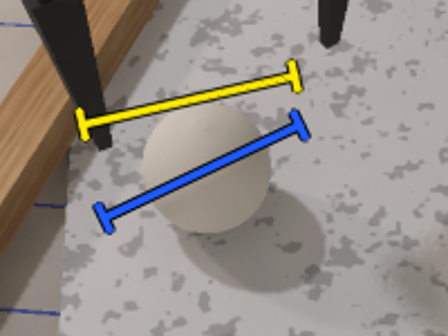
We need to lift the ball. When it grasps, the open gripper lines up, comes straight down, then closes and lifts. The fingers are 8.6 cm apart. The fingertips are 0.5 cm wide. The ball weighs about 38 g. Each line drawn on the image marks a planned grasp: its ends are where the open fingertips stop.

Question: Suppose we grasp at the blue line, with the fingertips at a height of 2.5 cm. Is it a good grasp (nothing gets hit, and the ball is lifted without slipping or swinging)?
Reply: Yes.
